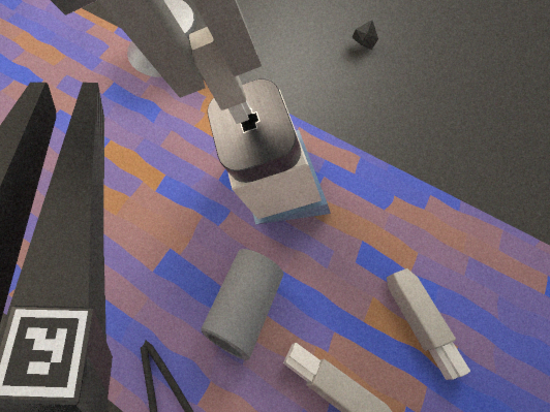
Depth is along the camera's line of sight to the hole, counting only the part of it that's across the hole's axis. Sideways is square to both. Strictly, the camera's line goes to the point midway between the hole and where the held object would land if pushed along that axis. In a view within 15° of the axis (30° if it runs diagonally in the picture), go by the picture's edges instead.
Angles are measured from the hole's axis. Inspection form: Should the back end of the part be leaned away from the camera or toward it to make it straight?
The back end should be leaned 7° toward the camera.

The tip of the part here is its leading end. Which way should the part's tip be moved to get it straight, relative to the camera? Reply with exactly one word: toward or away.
away

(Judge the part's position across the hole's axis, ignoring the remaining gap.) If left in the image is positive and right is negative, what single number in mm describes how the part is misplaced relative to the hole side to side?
+1 mm

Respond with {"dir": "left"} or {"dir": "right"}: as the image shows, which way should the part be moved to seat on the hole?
{"dir": "right"}

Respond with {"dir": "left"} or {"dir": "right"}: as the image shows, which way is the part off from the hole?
{"dir": "left"}
